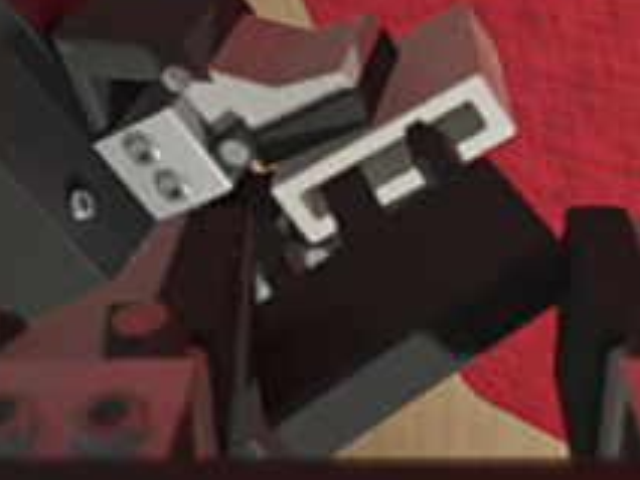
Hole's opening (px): (391, 161)
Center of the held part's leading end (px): (346, 186)
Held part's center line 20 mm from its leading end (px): (376, 249)
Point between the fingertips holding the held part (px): (407, 294)
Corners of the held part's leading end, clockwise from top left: (251, 228), (419, 115), (438, 145), (272, 255)
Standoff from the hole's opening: 14 mm
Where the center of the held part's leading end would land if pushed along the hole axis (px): (349, 139)
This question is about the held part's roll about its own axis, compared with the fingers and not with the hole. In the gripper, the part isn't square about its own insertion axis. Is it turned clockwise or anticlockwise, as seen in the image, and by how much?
anticlockwise, 31°
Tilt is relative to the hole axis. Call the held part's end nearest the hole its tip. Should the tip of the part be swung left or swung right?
It should be swung right.
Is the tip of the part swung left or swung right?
It's swung left.
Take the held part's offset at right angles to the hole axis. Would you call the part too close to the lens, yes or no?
Yes
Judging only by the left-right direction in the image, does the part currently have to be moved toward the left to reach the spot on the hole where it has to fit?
No
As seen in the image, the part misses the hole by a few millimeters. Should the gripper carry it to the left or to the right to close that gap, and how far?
To the right, 6 mm
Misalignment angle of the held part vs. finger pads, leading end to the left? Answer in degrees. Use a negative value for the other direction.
14
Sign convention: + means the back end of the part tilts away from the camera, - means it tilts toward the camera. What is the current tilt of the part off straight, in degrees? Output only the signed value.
-7
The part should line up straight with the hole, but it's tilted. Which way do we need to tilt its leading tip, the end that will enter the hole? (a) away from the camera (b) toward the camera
b
